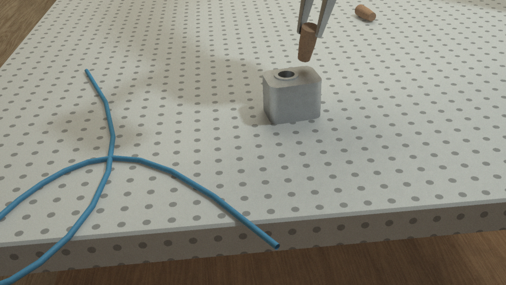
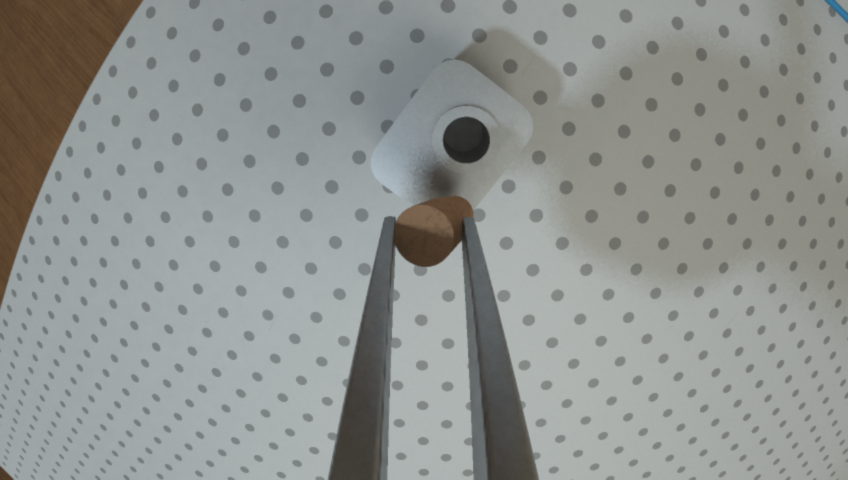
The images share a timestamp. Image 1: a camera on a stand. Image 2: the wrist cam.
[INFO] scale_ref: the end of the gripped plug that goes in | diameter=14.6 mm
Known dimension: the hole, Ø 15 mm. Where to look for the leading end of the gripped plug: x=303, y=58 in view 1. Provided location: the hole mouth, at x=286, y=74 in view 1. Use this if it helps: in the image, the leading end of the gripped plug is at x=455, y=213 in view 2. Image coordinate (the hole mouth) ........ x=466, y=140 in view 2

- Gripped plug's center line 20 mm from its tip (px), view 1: x=307, y=39
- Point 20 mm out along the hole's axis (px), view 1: x=286, y=53
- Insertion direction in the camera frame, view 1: [0.04, 0.85, 0.53]
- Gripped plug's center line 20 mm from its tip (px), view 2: x=437, y=226
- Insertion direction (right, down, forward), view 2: [0.05, -0.30, 0.95]
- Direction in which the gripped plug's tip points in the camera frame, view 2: [0.30, -0.22, 0.93]
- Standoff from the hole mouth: 8.2 mm
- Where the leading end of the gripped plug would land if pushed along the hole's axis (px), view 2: x=455, y=207
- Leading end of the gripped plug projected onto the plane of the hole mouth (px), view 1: x=303, y=66
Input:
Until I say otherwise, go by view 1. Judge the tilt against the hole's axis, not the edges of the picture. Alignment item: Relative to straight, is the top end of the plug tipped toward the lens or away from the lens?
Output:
The top end is tipped 12° toward the lens.
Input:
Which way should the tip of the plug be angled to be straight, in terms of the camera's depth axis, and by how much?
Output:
Toward the camera, 12°
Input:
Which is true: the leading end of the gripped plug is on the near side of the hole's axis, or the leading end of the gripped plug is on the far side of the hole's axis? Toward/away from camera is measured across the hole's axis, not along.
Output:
Far side
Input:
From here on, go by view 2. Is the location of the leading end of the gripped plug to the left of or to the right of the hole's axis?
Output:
Left
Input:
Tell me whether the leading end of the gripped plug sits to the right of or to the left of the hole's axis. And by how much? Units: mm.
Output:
3.3 mm left
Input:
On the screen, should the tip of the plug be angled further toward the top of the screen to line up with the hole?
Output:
Yes
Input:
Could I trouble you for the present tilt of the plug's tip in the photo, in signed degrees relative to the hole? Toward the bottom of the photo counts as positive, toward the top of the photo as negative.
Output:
+4°
